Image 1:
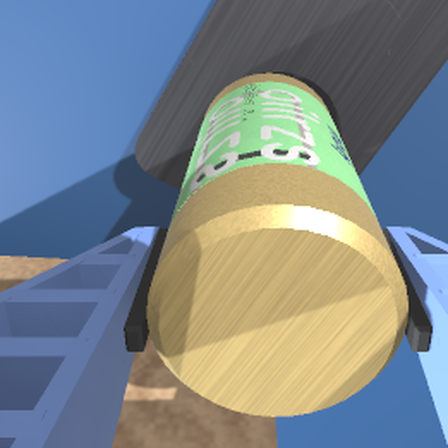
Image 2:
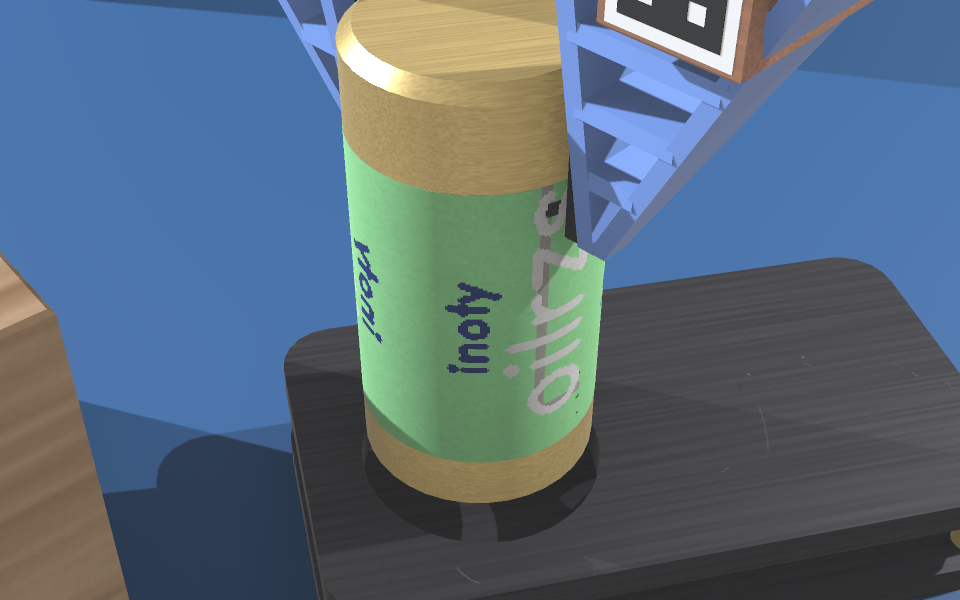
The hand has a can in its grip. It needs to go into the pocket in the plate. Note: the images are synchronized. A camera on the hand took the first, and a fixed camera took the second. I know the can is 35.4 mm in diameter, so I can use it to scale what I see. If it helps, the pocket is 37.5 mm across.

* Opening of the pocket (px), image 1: [275, 137]
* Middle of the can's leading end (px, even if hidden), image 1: [267, 134]
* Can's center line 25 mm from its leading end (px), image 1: [269, 174]
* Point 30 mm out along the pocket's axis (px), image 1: [285, 187]
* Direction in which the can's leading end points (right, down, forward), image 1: [0.00, -0.35, 0.94]
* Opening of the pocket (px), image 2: [481, 447]
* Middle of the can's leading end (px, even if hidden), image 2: [478, 426]
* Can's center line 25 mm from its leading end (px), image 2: [478, 305]
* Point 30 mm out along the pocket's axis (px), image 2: [487, 305]
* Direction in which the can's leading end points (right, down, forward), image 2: [0.00, 0.77, 0.64]
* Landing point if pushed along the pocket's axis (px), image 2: [478, 434]
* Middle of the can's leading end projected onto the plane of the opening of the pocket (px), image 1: [266, 132]
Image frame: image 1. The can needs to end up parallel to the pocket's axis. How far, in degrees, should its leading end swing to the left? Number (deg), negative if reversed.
2
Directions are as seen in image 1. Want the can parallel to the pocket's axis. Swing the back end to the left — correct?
No
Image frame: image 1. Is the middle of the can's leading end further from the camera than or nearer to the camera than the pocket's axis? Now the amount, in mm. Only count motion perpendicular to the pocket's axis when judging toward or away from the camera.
2.0 mm nearer
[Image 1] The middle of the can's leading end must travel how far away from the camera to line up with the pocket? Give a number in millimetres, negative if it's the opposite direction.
2.0
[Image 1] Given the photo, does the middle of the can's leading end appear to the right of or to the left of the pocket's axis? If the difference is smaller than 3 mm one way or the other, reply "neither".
neither
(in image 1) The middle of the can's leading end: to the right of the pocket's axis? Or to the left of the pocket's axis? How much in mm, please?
2.0 mm left
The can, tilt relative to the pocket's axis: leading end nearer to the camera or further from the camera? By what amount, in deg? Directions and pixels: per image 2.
1 deg nearer
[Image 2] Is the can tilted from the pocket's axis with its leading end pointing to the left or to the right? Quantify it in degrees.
2 deg right
